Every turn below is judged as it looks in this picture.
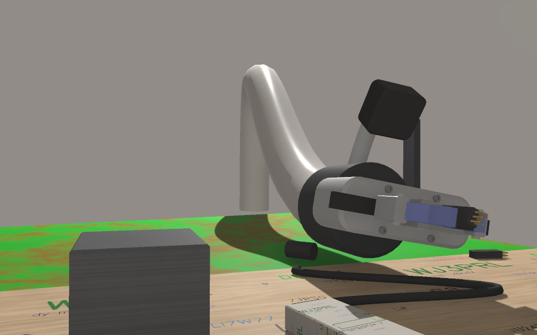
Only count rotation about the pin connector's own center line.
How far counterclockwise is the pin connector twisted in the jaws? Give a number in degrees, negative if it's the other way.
-21

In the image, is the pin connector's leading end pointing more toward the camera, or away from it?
Toward
